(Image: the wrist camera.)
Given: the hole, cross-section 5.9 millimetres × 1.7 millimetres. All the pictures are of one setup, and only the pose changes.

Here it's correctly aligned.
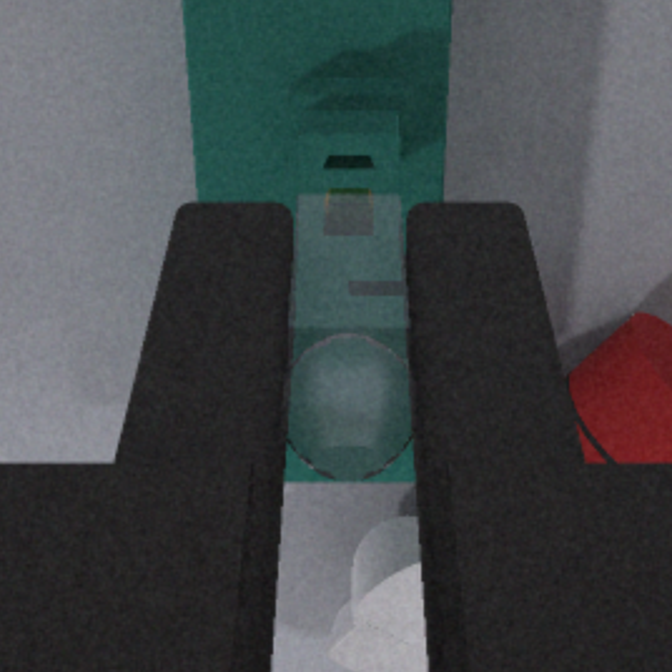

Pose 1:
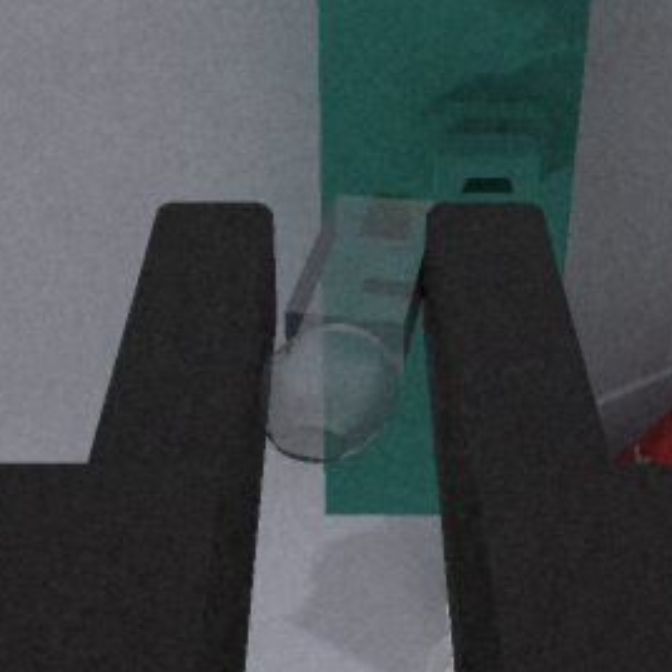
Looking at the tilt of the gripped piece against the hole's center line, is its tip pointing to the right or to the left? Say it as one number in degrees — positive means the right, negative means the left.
10
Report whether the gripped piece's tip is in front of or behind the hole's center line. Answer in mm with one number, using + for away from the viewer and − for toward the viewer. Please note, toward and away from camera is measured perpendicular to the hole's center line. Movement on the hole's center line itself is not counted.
-2.7
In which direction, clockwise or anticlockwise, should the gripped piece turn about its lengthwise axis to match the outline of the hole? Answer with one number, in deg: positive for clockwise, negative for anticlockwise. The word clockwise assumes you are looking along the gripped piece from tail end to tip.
0
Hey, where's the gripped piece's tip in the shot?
(393, 198)
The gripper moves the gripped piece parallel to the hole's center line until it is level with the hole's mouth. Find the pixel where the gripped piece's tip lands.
(392, 178)
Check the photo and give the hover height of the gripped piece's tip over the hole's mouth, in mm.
5.0 mm

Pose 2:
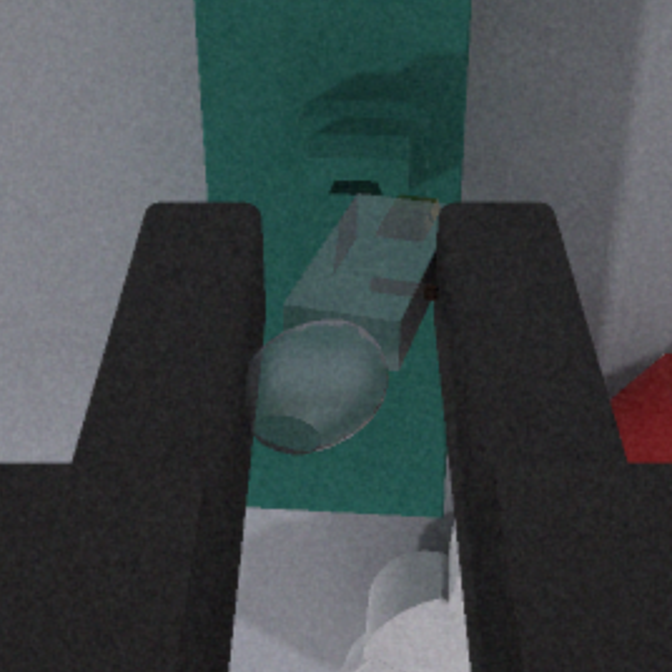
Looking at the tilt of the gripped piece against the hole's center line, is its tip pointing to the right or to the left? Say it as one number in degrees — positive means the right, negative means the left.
11
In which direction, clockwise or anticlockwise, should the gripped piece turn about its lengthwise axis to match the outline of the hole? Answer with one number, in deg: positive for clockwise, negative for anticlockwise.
0
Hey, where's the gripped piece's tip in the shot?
(417, 200)
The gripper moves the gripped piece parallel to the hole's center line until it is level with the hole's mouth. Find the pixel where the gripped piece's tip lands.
(418, 190)
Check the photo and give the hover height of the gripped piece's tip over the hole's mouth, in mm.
2.4 mm
